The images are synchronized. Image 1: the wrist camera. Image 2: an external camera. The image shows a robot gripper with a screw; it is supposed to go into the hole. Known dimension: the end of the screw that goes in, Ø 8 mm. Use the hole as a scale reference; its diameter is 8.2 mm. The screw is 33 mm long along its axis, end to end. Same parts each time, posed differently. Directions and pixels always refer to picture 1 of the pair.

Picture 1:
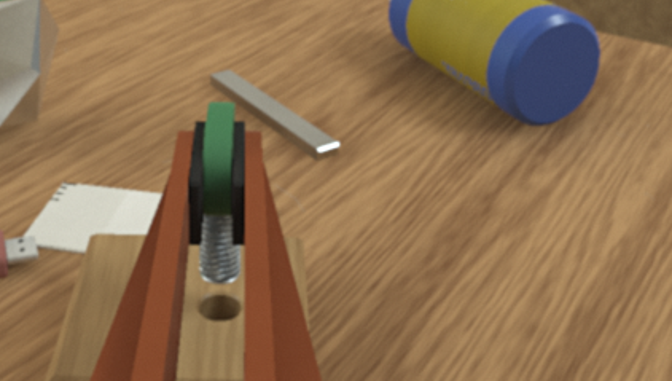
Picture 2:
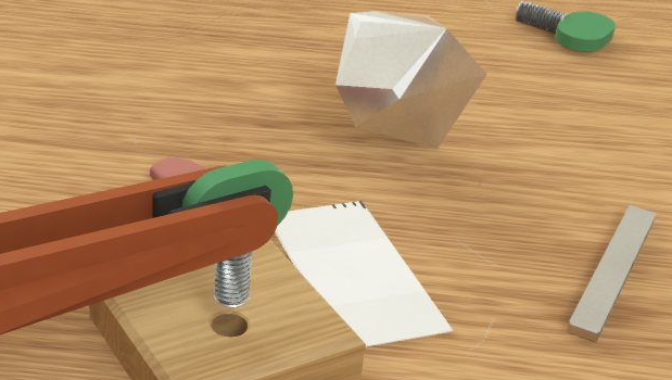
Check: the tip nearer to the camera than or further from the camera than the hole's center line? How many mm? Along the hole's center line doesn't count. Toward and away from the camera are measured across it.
0.0 mm

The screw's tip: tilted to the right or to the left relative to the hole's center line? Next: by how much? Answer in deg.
0.0 deg

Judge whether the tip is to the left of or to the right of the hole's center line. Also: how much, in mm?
0.0 mm

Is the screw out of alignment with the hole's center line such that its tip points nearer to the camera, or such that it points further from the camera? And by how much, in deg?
0.0 deg

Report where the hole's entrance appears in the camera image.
(220, 305)

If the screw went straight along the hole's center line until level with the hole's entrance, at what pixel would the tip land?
(220, 305)

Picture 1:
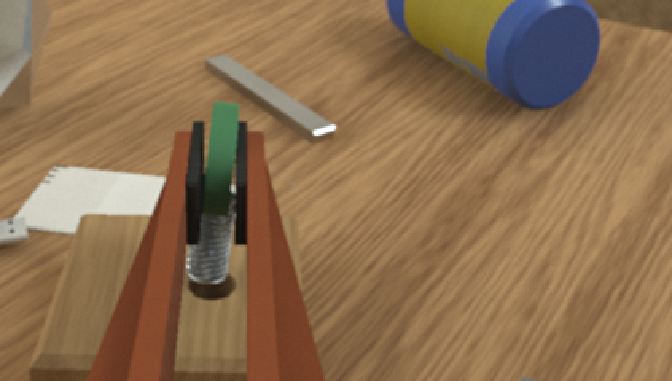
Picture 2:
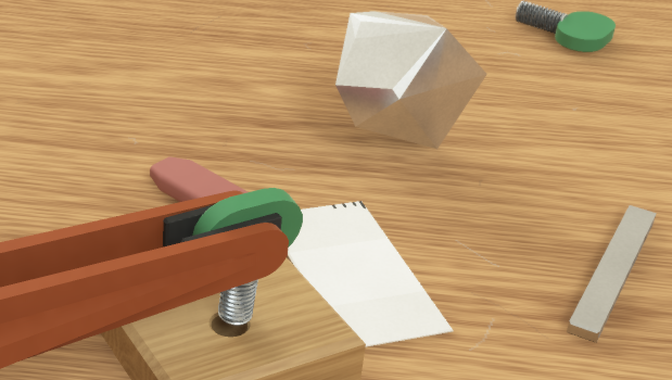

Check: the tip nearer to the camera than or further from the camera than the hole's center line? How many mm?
2.0 mm further

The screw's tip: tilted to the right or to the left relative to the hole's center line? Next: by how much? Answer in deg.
6.0 deg left

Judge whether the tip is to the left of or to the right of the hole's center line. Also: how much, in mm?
1.0 mm left

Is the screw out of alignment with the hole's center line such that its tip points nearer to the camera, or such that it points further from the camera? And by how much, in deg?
0.0 deg

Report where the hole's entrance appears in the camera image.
(212, 284)

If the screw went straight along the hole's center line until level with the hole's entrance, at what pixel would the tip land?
(206, 278)

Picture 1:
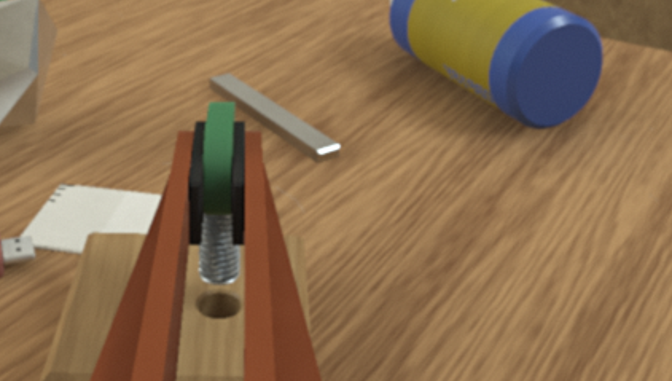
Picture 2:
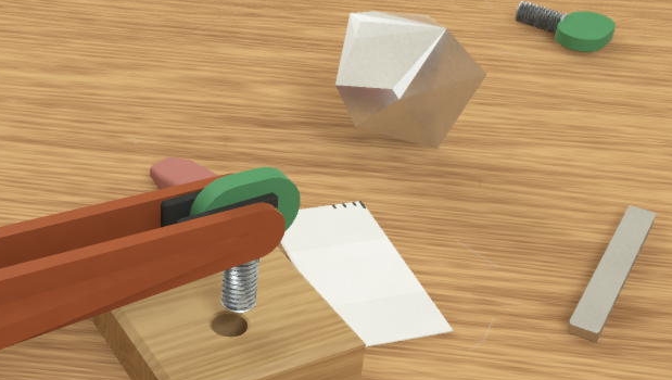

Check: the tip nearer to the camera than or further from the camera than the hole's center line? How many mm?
1.9 mm further

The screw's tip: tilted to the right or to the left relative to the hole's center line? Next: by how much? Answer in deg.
0.3 deg left

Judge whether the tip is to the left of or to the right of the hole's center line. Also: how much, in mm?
0.0 mm

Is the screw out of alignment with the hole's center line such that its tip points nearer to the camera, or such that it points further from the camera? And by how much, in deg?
0.1 deg nearer

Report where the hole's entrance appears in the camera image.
(219, 303)

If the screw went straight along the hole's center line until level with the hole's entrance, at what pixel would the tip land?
(219, 297)

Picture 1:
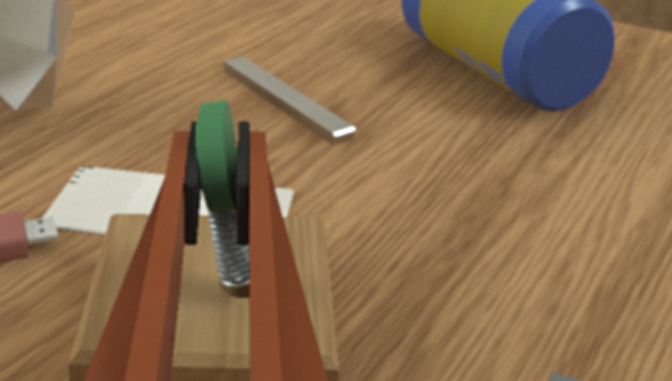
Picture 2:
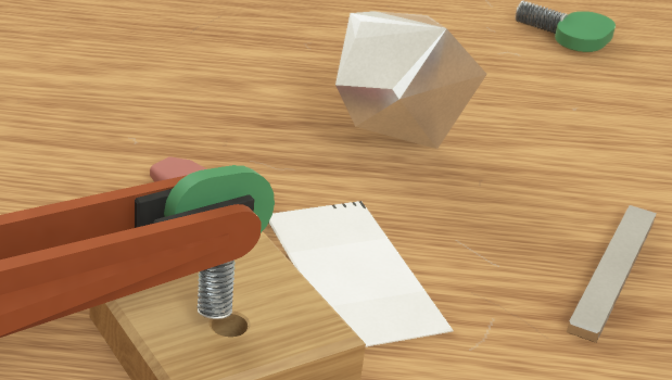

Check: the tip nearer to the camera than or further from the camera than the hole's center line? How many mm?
3.7 mm nearer

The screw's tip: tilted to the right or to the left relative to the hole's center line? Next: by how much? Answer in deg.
9.4 deg right

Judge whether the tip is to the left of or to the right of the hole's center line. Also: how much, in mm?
0.6 mm left

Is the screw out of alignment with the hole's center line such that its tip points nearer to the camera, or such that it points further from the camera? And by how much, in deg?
5.3 deg nearer

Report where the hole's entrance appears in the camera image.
(243, 283)

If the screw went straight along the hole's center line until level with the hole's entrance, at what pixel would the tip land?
(239, 295)

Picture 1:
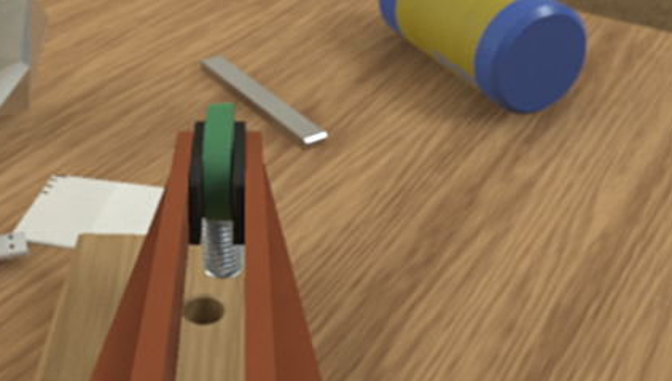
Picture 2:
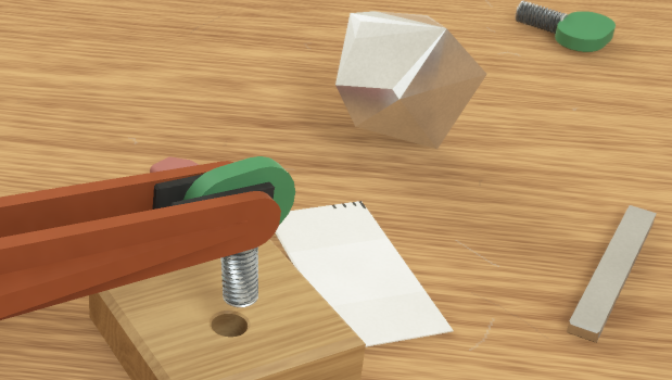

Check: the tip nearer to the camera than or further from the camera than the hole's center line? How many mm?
0.2 mm nearer

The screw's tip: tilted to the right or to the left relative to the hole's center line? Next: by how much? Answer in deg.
1.5 deg right

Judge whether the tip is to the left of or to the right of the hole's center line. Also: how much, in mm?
3.9 mm right

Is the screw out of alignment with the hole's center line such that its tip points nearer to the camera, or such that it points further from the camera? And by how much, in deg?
3.8 deg further

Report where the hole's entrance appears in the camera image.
(203, 308)

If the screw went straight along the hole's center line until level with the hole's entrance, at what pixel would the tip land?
(223, 309)

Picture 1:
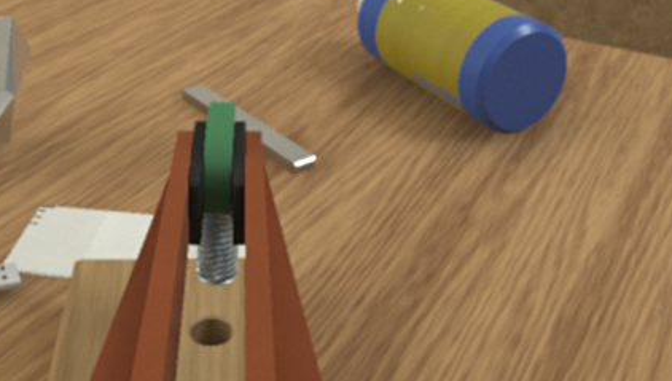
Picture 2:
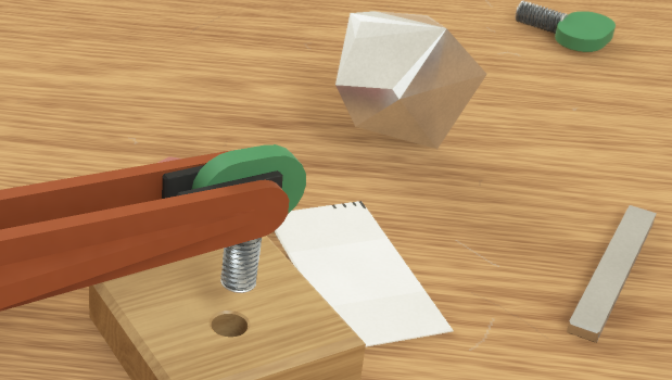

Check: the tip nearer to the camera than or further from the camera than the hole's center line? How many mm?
0.8 mm further

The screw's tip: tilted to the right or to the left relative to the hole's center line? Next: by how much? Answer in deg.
1.4 deg left

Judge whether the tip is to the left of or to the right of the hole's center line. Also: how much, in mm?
1.2 mm right

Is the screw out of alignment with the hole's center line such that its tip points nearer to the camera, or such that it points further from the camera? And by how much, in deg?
1.6 deg nearer

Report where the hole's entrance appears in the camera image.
(211, 330)

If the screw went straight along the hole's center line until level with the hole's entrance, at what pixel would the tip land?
(217, 327)
